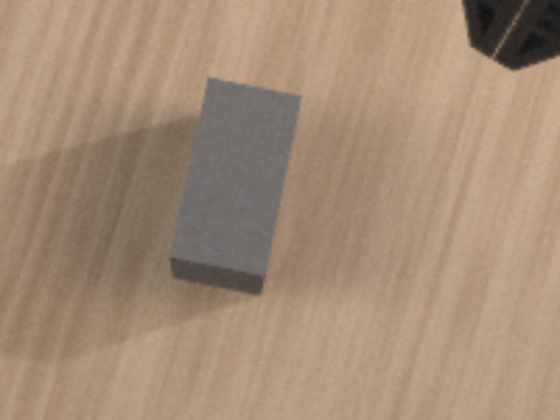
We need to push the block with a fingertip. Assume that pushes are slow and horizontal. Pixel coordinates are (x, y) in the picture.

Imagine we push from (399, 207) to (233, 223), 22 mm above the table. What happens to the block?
It slides, and turns clockwise by about 35° (seen from above).
